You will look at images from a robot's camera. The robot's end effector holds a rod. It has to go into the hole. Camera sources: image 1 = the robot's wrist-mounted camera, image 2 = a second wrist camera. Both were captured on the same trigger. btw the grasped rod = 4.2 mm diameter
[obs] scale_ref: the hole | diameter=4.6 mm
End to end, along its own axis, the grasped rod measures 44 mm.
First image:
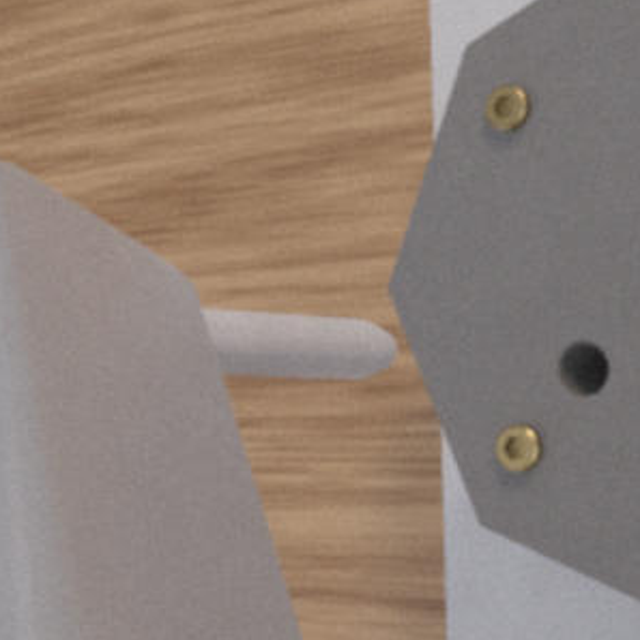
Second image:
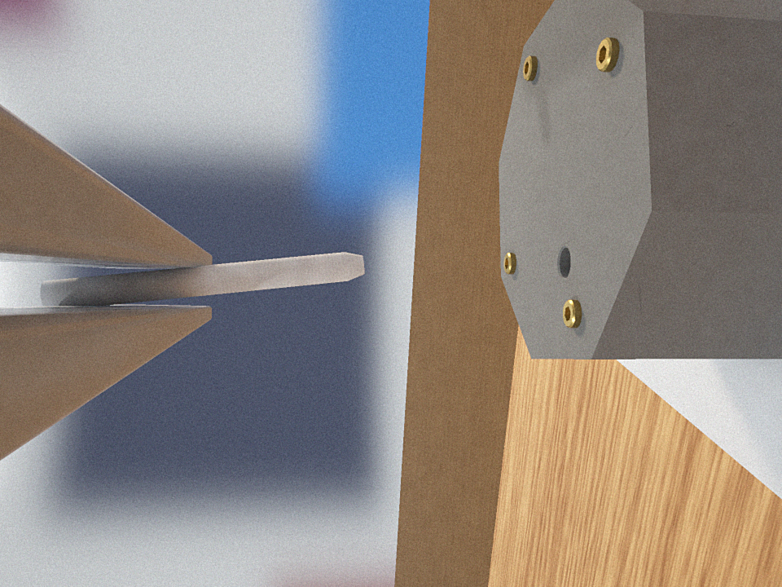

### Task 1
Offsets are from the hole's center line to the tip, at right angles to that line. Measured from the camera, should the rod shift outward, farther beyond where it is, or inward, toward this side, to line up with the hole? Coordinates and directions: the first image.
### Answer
Inward
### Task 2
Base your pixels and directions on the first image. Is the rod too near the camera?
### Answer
No
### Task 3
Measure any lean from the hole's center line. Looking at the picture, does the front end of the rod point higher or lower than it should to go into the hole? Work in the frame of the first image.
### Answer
higher
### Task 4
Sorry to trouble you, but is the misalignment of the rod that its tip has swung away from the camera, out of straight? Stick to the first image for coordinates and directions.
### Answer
No
